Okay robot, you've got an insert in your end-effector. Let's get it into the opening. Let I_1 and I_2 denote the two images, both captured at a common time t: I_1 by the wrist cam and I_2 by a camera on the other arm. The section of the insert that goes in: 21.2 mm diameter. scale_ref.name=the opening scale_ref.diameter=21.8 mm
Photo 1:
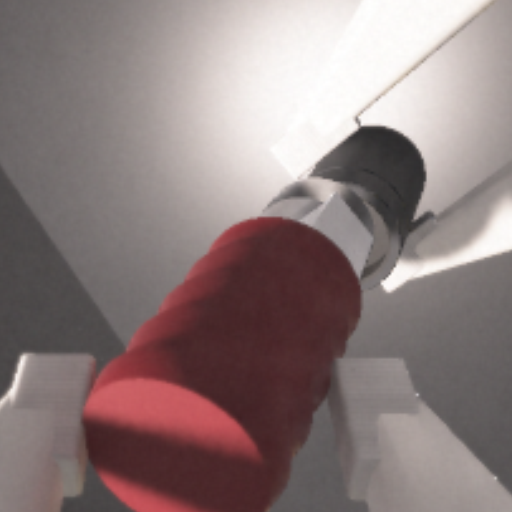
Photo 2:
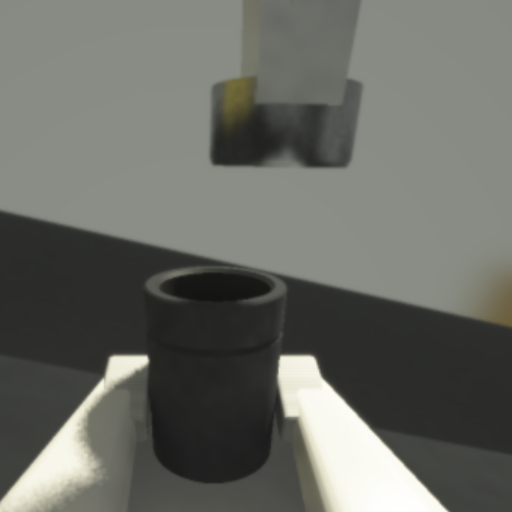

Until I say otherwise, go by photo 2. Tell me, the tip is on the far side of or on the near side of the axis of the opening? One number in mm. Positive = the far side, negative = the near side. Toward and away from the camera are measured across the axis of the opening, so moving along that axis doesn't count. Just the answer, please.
-7.8

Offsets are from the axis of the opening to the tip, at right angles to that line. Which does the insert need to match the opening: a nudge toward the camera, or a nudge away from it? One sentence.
It needs a nudge away from the camera.
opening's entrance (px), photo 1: [337, 241]
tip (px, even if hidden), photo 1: [319, 229]
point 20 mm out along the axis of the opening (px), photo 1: [315, 285]
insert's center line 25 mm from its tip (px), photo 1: [278, 294]
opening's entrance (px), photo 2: [214, 282]
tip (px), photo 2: [278, 166]
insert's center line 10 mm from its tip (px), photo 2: [285, 89]
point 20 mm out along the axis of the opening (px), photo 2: [217, 169]
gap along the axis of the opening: 20.7 mm
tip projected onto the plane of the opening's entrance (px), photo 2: [267, 296]
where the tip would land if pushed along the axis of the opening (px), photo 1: [343, 188]

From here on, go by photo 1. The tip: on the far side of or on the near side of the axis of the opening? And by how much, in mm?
near side, 11.7 mm

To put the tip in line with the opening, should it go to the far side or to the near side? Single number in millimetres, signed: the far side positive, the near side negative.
11.7
